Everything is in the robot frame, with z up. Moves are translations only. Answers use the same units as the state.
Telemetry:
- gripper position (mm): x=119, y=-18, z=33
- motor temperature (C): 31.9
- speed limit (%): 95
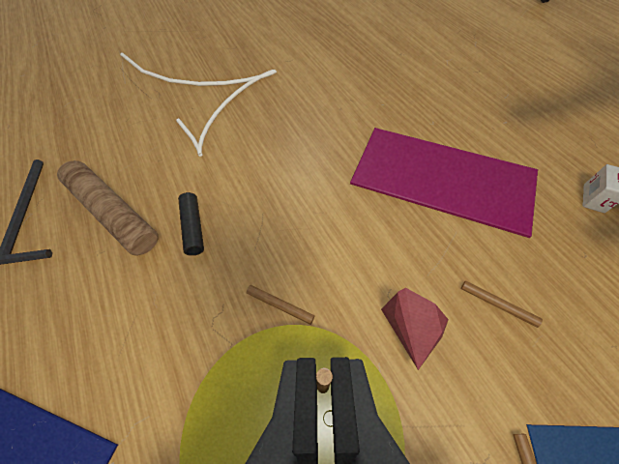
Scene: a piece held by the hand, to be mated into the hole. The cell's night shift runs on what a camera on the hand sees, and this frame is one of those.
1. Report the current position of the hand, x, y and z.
x=119, y=-18, z=33
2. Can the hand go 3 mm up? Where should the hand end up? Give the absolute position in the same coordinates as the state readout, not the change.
x=119, y=-18, z=36
